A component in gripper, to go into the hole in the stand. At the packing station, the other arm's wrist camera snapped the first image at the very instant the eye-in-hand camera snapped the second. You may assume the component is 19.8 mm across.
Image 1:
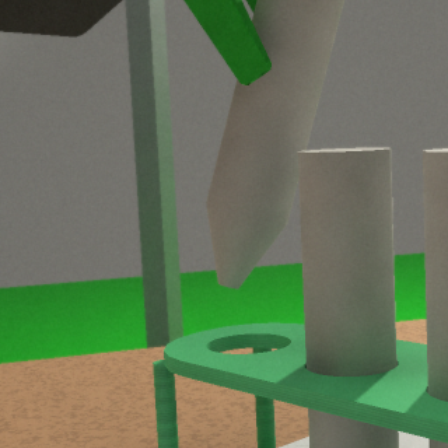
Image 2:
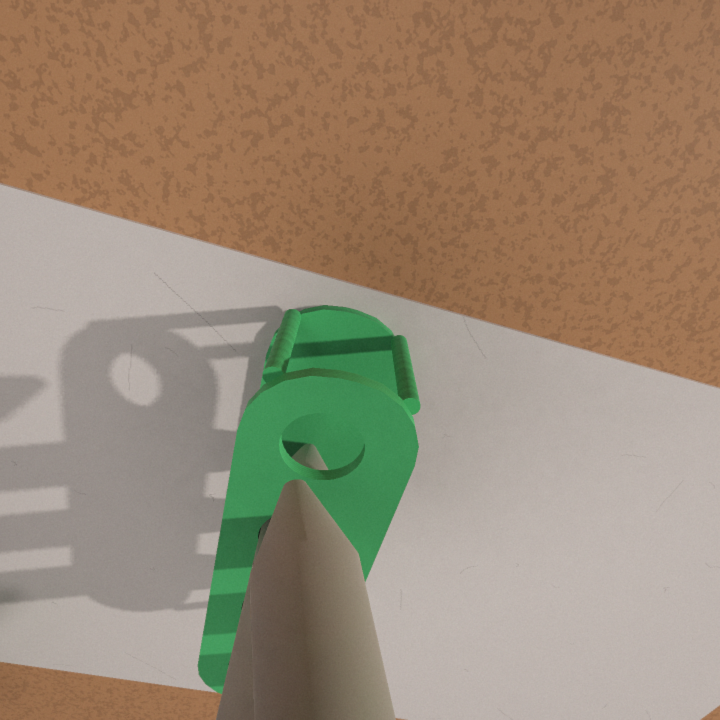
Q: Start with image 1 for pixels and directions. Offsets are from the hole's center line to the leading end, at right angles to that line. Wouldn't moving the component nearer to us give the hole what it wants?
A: No

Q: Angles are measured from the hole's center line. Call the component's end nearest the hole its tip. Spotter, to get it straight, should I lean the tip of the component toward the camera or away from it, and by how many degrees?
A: Away from the camera, 3.8°

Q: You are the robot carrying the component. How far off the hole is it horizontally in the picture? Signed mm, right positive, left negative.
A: -4 mm

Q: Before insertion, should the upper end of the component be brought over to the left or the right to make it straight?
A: left

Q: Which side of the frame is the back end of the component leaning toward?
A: Right

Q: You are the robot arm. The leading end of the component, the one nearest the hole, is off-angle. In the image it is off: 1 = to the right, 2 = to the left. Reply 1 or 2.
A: 2
